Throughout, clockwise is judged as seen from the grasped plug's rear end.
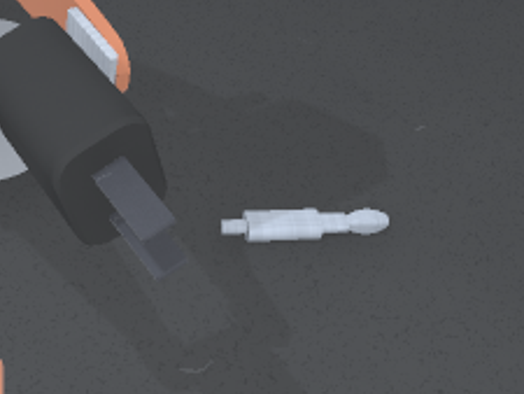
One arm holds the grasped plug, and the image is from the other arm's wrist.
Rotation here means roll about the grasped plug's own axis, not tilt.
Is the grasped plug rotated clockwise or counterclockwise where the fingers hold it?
Clockwise
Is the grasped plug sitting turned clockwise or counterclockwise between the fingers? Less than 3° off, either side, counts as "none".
Clockwise
